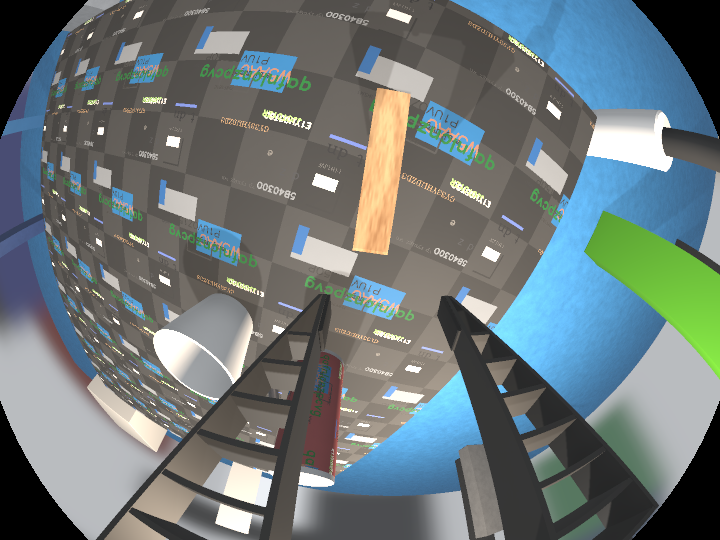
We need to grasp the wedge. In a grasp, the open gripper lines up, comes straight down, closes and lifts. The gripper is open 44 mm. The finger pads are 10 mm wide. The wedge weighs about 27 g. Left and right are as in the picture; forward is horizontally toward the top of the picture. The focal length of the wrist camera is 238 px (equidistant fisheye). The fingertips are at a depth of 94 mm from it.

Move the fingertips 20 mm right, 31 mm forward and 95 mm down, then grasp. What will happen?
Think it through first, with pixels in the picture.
Open fingertips: (373, 193) and (433, 196)
Their height above the table: 7 mm
Way in: a finger hits the wedge at (367, 202).
Answer: A finger hits the wedge on the way in.

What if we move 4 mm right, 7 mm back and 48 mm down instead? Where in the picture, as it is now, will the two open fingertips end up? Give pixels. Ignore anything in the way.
(348, 268) and (422, 269)

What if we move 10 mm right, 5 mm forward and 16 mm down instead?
(357, 274) and (451, 276)
